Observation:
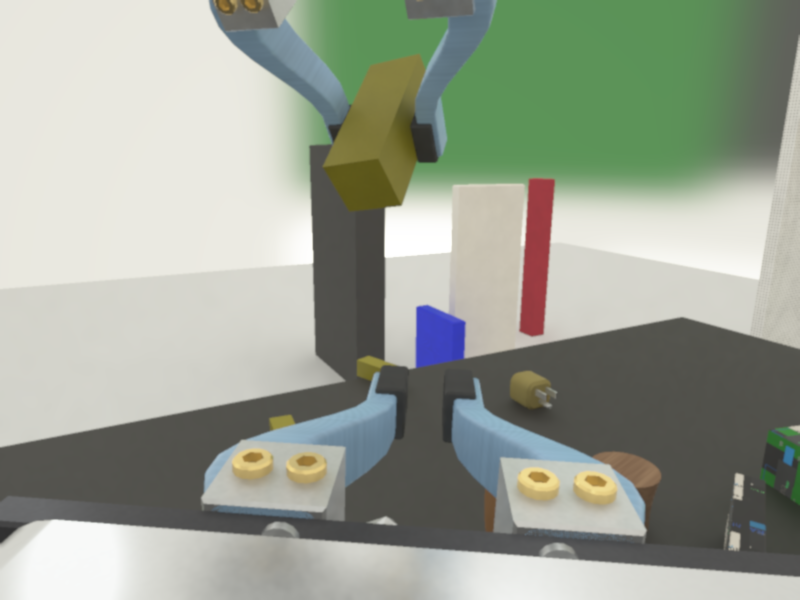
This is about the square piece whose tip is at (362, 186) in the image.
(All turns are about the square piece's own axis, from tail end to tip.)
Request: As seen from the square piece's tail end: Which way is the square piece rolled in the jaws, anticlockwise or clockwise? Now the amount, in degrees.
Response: clockwise, 11 deg

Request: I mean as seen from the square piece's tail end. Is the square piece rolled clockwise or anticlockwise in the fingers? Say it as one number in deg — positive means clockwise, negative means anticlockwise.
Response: 11

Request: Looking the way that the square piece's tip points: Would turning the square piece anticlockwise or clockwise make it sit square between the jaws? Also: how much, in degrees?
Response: anticlockwise, 11 deg

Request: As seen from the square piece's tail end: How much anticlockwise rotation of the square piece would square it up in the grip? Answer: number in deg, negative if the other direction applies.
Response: 11
